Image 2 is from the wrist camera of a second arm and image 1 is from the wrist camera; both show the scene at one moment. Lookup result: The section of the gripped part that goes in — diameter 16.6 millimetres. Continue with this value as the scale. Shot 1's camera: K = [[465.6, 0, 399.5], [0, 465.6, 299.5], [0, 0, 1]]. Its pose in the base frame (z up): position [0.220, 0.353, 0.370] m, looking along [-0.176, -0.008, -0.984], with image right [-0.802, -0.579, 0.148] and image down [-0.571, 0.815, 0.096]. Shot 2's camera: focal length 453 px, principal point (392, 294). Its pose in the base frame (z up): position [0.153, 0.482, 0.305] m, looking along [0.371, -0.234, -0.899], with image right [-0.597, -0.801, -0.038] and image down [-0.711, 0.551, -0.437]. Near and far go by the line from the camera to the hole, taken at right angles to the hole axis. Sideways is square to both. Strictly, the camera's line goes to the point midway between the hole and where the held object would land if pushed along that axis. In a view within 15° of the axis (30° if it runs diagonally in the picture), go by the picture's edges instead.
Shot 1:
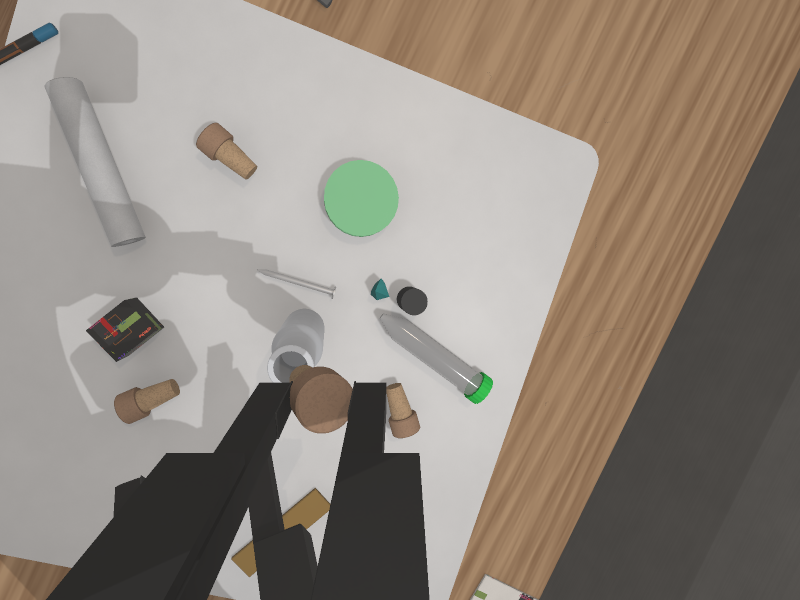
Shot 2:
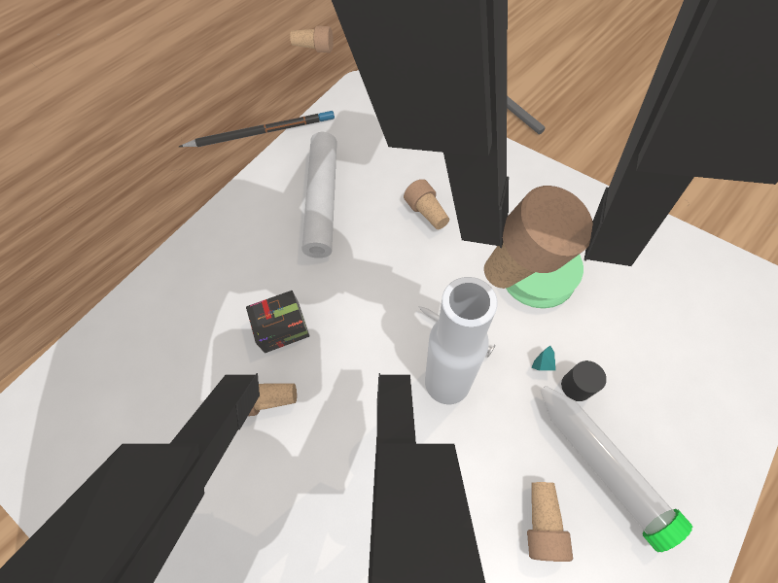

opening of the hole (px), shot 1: (290, 367)
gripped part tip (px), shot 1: (303, 378)
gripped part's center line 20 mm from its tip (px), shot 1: (314, 390)
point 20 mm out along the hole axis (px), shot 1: (287, 378)
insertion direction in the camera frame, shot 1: [-0.15, -0.10, 0.98]
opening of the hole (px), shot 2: (469, 300)
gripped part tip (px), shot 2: (500, 271)
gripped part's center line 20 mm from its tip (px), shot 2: (526, 247)
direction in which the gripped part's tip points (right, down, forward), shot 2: [-0.22, 0.35, 0.91]
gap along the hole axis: 0.0273 m
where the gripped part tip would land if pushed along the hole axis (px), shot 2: (489, 303)
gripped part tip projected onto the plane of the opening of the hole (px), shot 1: (306, 364)
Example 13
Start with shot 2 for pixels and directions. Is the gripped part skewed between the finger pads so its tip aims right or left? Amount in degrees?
left, 24.0°
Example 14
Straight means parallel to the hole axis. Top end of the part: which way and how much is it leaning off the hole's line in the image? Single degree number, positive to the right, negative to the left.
15.5°
